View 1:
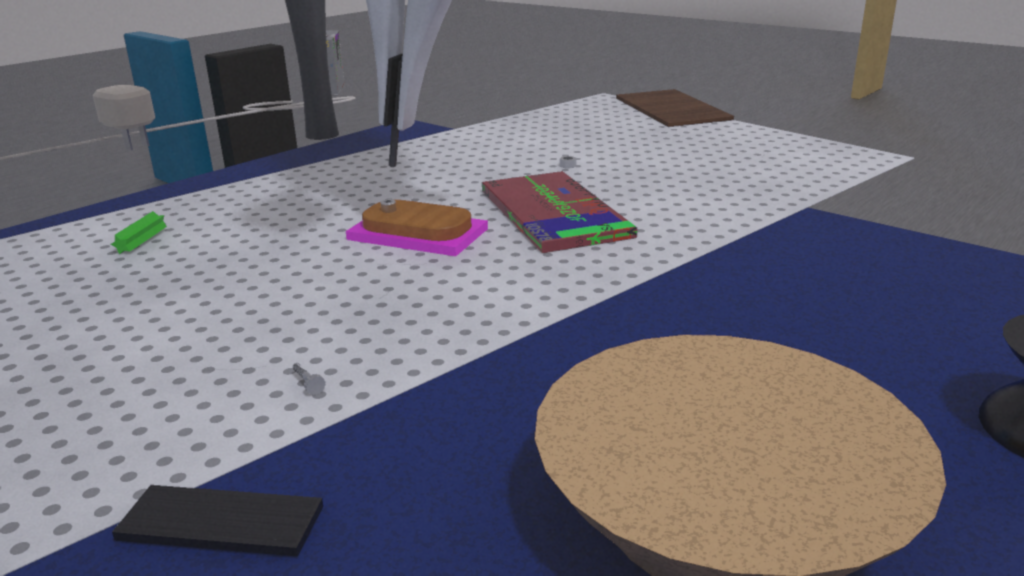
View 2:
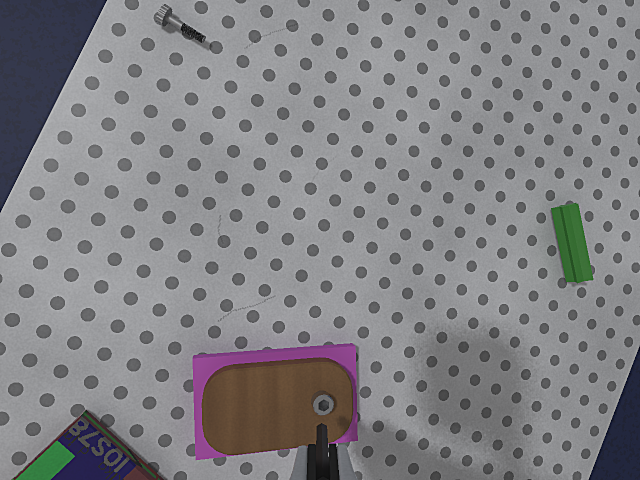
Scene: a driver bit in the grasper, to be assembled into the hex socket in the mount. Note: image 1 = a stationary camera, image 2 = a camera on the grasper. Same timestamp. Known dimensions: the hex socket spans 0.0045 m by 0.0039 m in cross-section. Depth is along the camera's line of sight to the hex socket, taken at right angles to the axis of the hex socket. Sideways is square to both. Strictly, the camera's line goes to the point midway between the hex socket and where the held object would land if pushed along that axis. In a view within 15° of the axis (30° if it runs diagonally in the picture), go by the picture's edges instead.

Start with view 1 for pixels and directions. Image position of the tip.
(392, 166)

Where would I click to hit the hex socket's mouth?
(388, 201)

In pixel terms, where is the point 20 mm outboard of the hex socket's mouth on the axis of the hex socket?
(384, 163)

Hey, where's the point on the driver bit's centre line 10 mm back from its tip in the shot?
(393, 147)

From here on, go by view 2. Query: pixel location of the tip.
(321, 428)

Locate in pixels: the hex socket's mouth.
(323, 405)

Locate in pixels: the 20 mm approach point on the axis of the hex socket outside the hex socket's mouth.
(336, 429)

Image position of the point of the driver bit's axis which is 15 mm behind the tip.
(322, 452)

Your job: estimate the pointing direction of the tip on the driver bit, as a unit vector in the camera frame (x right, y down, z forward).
[-0.01, -0.01, 1.00]

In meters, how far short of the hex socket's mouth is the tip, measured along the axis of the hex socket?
0.019 m

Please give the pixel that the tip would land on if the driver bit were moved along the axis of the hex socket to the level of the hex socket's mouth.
(311, 405)

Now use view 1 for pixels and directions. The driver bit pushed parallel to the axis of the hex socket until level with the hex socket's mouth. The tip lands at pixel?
(395, 202)

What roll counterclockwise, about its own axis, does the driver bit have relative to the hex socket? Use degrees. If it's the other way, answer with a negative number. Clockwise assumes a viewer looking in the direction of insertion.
0

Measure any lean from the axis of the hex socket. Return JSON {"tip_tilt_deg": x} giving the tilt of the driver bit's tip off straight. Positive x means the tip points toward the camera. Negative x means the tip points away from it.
{"tip_tilt_deg": -6}

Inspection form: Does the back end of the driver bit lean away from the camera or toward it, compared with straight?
The back end leans 6° toward the camera.

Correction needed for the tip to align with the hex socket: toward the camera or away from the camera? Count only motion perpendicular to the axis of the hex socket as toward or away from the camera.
Away

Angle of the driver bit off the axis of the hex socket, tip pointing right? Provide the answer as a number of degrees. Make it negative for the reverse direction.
-9

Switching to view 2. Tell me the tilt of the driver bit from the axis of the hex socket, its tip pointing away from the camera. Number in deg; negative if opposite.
5

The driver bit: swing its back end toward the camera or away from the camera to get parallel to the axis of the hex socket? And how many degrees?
5° away
